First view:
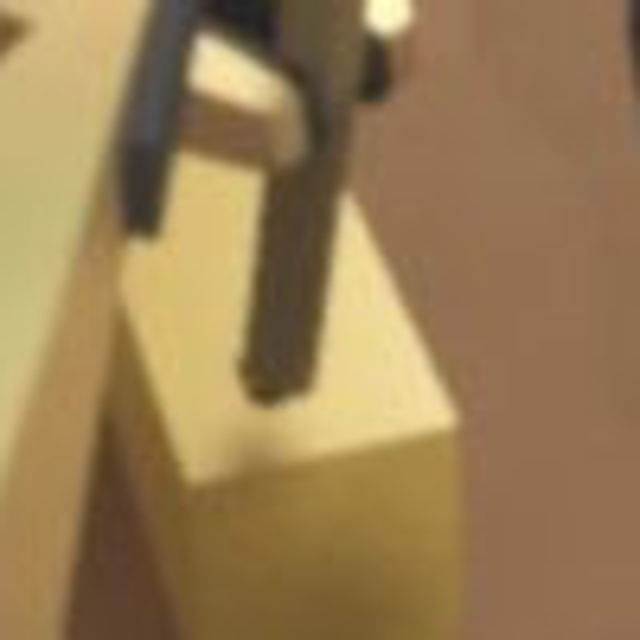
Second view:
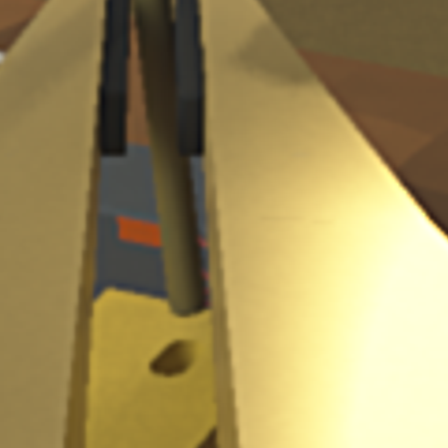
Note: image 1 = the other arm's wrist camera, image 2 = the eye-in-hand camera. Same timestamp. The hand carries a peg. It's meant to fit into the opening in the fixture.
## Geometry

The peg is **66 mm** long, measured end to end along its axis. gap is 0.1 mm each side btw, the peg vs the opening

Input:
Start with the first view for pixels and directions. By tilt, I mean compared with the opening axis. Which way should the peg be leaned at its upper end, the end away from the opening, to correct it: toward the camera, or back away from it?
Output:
Back away from it
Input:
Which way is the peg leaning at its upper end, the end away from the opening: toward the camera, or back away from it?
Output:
Toward the camera
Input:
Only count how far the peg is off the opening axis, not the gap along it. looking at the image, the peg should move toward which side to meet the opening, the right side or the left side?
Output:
the left side
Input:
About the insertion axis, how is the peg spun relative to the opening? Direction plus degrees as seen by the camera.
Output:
CCW 28°
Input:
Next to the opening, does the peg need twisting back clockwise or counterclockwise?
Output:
clockwise
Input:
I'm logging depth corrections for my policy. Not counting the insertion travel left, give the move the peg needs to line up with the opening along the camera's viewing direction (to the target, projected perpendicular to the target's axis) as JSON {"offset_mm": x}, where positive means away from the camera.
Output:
{"offset_mm": 3.7}
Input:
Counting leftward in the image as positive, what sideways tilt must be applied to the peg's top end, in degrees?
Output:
7°
